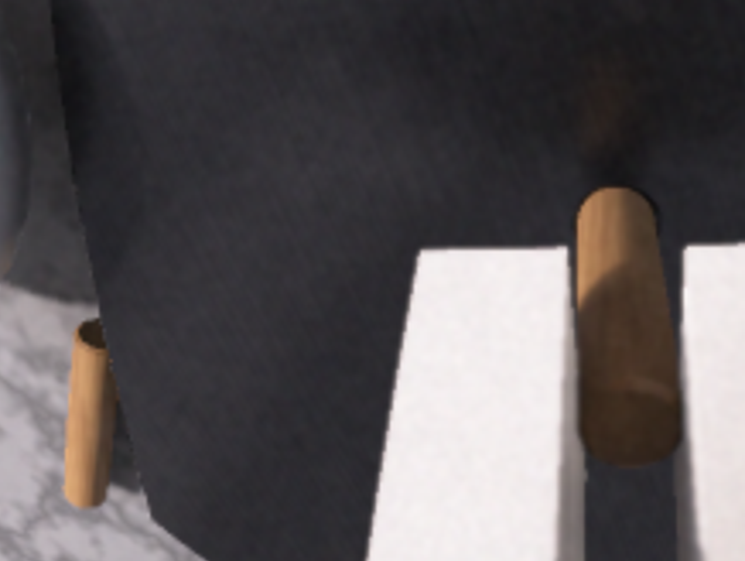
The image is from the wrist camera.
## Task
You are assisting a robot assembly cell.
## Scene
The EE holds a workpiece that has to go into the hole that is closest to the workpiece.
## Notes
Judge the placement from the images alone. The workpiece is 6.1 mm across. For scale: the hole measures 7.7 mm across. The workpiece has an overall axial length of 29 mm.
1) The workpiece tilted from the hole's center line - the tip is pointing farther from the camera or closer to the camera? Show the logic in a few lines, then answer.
Tip at [615, 220]
20 mm back along its center line: [625, 347]
If it were straight, that would be at [614, 374]
The difference has a component of 26.4 px closer to the camera
At about 12.81 px/mm, that's 26.4 / 12.81 = 2.1 mm
Its tail end leans asin(2.1 / 20) = 6° that way, so its tip points farther from the camera
=> farther
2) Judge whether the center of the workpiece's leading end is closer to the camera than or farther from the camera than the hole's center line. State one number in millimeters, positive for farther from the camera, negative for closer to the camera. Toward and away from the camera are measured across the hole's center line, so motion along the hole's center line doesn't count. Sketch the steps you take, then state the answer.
Tip at [615, 220], hole at [617, 223]
Gap along the axis ≈ 4.6 mm
Pushed straight in, it lands at [615, 194]
Its miss has a component of 29.1 px closer to the camera
Scale that way ≈ 10.38 px/mm
Offset = 29.1 / 10.38 = 2.8 mm
=> -2.8
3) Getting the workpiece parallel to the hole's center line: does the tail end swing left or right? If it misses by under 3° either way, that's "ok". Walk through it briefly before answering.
Tip at [615, 220]
20 mm back along its center line: [625, 347]
If it were straight, that would be at [614, 374]
The difference has a component of 10.8 px right
At about 16.13 px/mm, that's 10.8 / 16.13 = 0.7 mm
Its tail end leans asin(0.7 / 20) = 2° that way, so its tip points left
=> ok
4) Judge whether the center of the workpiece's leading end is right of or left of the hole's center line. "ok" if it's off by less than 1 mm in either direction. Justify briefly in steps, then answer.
Tip at [615, 220], hole at [617, 223]
Gap along the axis ≈ 4.6 mm
Pushed straight in, it lands at [615, 194]
Its miss has a component of 1.5 px left
Scale that way ≈ 11.76 px/mm
Offset = 1.5 / 11.76 = 0.1 mm
=> ok
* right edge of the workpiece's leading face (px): [647, 220]
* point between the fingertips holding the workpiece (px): [628, 361]
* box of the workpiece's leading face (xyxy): [584, 191, 647, 248]
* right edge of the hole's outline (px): [662, 223]
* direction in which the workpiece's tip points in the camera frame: [-0.01, -0.39, 0.92]
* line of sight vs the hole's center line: 29°
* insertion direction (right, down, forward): [0.02, -0.48, 0.88]
